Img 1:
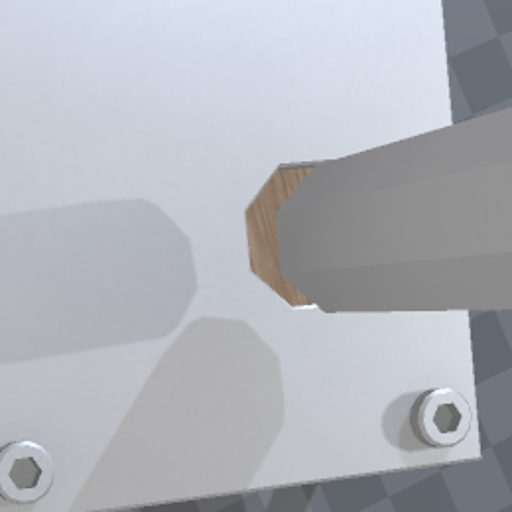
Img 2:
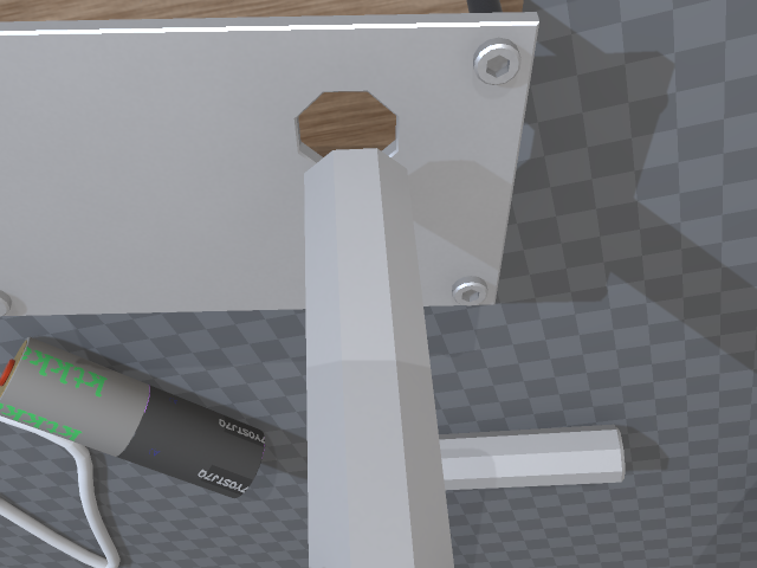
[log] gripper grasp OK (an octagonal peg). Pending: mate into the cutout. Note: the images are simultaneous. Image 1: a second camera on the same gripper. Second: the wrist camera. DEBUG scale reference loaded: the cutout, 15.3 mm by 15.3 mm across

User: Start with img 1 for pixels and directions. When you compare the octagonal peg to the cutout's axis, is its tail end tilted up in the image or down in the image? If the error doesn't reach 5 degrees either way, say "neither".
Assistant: neither
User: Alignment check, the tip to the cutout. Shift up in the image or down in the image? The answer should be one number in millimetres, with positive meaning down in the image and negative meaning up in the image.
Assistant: -1.0
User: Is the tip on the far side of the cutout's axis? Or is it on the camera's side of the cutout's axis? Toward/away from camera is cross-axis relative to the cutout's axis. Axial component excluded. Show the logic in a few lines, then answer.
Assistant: Img 1: tip at (345, 237), cutout at (313, 234)
Img 2: tip at (355, 180), cutout at (347, 135)
Let g be the gap along the axis, d the offset away from img 1's camera, and s the offset downward in img 1
s ≈ 1.0 mm
In img 1 it looks 2.9 mm out along the axis: 0.5 g + 0.87 d - 0.01 s = 2.9
In img 2 it looks 6.6 mm out along the axis: 0.6 g - 0.79 d - 0.13 s = 6.6
Solving: g = 8.9 mm, d = -1.8 mm
Answer: Camera's side
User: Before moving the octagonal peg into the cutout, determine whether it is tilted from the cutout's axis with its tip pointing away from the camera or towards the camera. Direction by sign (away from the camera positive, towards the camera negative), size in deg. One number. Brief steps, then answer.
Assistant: Tip at (345, 237)
20 mm back along its center line: (444, 222)
If it were straight, that would be at (468, 210)
The difference has a component of 24.7 px towards the camera
At about 10.29 px/mm, that's 24.7 / 10.29 = 2.4 mm
Its tail end leans asin(2.4 / 20) = 7° that way, so its tip points away from the camera
Answer: 7
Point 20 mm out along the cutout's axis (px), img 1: (423, 208)
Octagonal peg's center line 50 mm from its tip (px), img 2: (377, 509)
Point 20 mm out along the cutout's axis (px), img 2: (346, 223)
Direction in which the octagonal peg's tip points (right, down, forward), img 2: [-0.07, -0.81, 0.58]
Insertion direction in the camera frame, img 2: [-0.03, -0.74, 0.67]
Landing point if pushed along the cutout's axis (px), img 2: (355, 143)
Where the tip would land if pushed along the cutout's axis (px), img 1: (301, 246)
